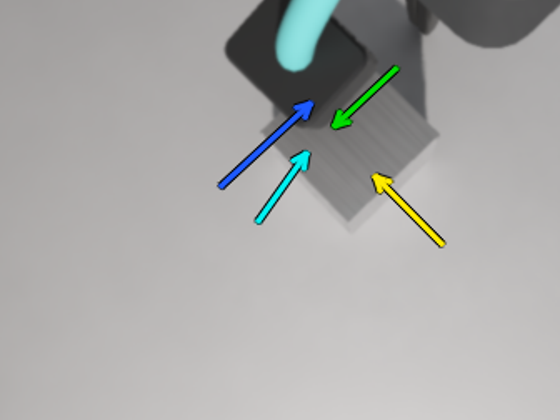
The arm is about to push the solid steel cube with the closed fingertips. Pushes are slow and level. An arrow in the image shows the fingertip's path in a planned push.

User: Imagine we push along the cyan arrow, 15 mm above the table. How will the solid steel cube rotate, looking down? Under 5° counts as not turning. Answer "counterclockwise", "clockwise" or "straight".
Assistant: clockwise
